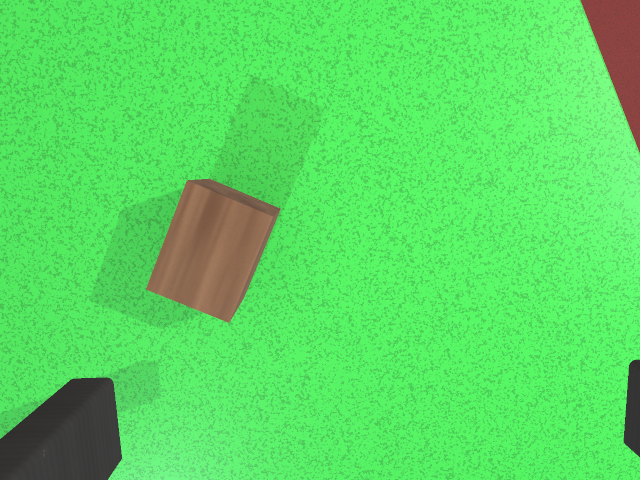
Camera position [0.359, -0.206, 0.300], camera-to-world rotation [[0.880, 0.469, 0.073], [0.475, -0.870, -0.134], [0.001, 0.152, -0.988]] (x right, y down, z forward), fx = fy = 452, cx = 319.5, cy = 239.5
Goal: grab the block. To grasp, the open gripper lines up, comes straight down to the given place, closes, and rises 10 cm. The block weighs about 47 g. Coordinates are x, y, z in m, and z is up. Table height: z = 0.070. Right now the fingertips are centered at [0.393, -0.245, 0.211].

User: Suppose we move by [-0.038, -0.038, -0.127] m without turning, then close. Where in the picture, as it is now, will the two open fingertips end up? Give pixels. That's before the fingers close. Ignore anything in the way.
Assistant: [130, 308] and [346, 300]

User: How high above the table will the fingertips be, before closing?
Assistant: 0.014 m

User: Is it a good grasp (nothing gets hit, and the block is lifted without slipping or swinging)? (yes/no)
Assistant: no

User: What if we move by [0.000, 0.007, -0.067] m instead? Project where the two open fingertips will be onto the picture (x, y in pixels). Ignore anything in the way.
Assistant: [210, 300] and [510, 289]
